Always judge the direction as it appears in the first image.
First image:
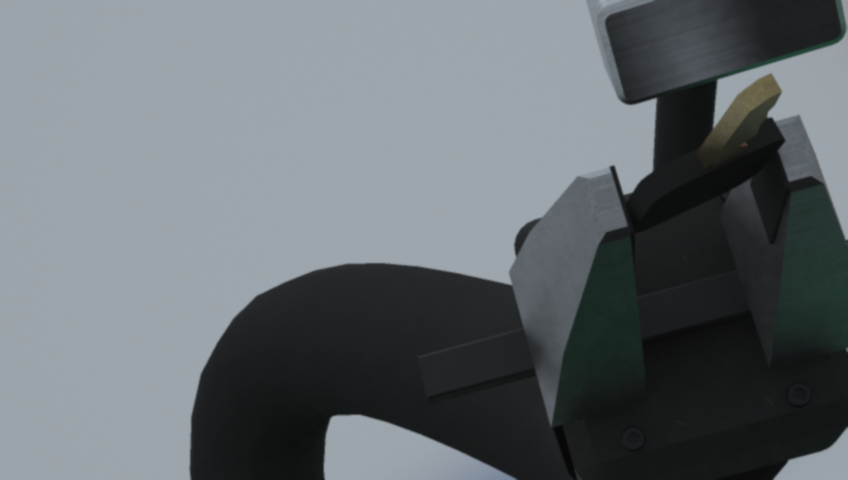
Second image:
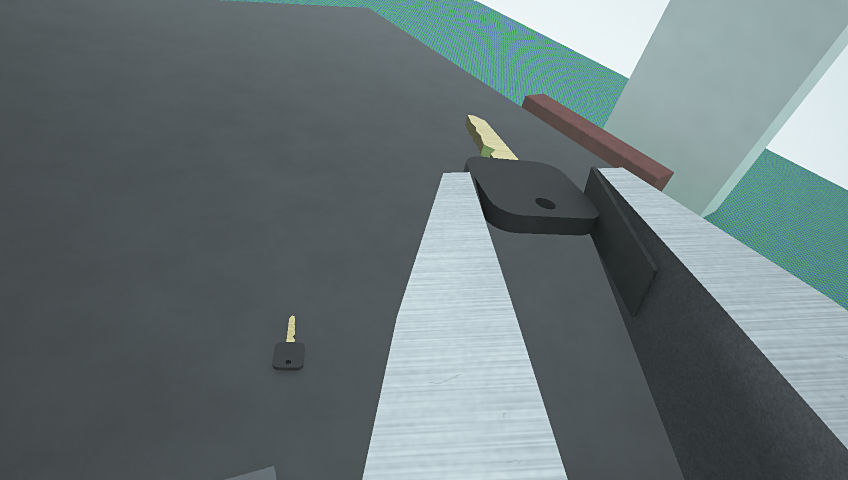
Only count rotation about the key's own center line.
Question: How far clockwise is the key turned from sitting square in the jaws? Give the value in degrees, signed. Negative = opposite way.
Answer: -12
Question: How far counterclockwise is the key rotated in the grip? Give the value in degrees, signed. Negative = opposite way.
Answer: +12
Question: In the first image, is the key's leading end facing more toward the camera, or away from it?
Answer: Toward
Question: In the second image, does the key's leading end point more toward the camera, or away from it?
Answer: Away
